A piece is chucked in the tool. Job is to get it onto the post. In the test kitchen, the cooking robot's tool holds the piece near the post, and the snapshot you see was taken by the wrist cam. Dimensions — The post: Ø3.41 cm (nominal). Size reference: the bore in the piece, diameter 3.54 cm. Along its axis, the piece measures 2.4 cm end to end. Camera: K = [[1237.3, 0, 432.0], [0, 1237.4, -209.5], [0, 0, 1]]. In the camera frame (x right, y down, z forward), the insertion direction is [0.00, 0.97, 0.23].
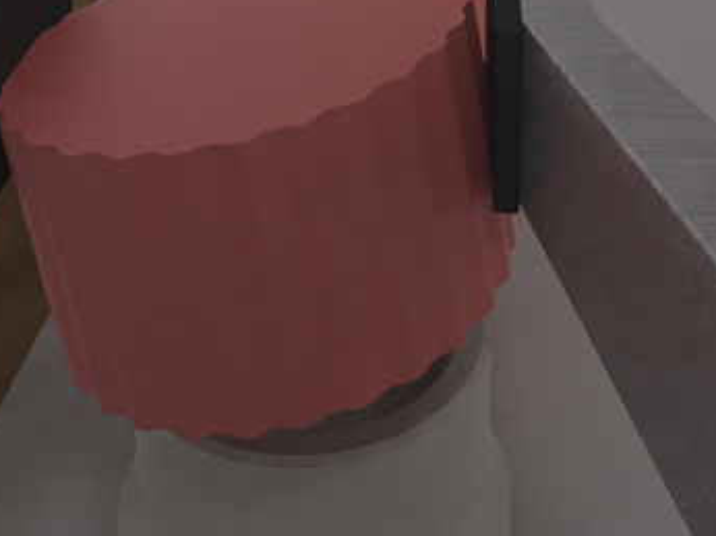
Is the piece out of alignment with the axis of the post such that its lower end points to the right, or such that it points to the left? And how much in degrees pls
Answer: Right, 10°

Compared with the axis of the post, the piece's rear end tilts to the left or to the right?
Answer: Left

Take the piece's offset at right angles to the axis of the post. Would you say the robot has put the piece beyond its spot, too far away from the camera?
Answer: No

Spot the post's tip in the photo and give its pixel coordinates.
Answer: (313, 327)

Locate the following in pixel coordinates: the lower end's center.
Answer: (292, 268)

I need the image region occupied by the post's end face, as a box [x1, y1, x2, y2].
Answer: [139, 229, 483, 454]

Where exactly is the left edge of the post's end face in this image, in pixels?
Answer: (139, 339)

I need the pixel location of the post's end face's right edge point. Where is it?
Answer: (481, 315)

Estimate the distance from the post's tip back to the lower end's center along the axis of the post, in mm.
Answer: 9.3 mm

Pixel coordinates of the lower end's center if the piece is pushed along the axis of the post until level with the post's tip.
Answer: (294, 356)

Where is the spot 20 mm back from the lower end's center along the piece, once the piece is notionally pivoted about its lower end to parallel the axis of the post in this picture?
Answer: (287, 65)
